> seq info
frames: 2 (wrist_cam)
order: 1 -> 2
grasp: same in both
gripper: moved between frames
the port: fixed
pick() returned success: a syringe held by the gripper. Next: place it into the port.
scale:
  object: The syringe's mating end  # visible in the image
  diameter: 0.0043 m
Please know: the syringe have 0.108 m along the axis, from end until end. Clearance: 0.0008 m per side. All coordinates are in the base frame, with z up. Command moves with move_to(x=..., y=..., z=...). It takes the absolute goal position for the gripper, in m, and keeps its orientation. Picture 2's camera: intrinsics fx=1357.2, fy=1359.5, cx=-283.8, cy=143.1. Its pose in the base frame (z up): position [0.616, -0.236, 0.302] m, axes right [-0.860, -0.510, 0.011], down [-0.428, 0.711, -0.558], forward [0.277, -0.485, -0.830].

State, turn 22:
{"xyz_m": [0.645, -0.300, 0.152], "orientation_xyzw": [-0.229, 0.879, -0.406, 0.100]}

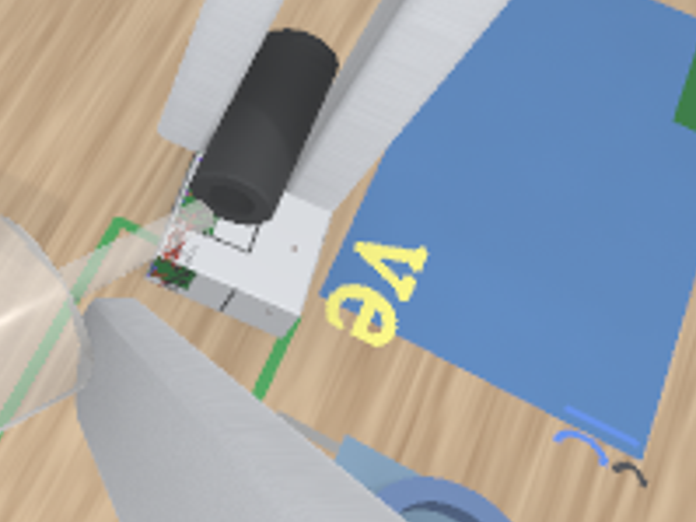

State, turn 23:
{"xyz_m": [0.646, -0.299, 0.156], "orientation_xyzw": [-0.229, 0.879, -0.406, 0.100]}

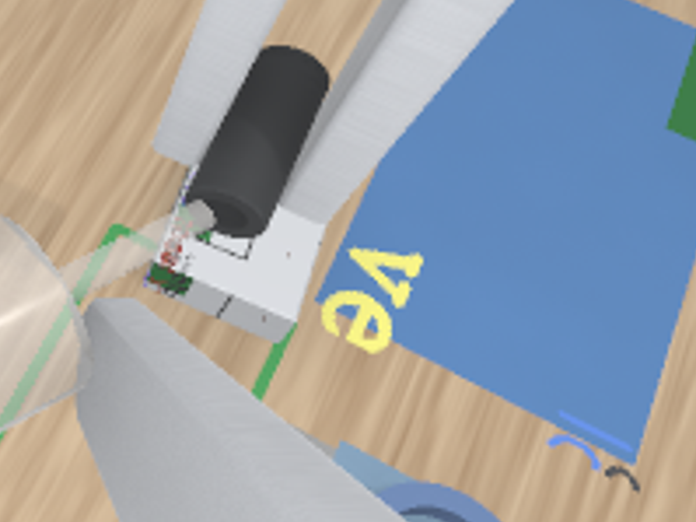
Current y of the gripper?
-0.299 m
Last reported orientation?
[-0.229, 0.879, -0.406, 0.100]
